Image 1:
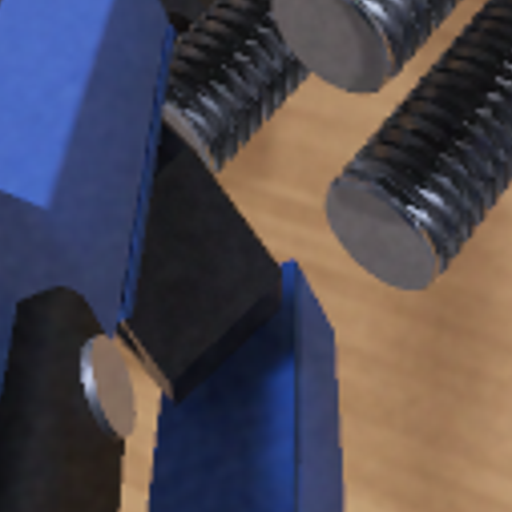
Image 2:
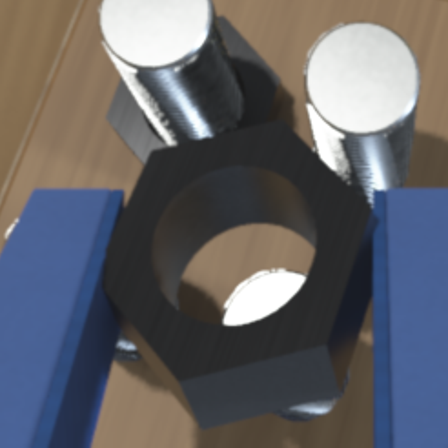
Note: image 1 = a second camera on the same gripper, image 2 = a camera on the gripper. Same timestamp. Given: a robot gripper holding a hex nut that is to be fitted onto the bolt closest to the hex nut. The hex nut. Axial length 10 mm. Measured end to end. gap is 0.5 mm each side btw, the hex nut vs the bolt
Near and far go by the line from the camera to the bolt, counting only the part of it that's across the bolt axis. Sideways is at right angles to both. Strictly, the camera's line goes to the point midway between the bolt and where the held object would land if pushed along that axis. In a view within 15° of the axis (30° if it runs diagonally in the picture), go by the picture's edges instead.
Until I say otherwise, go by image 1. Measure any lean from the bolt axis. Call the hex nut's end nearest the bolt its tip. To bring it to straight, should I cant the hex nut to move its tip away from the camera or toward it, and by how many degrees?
Tip away from the camera, 18°

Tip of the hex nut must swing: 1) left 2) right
1

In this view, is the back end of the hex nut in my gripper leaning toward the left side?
Yes

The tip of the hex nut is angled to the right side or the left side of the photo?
It is angled to the right side.

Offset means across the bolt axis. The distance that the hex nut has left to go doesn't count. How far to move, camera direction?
2.4 mm toward the camera.

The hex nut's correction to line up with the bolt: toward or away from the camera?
Toward

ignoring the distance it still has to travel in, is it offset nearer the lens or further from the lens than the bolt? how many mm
further from the lens, 2.4 mm
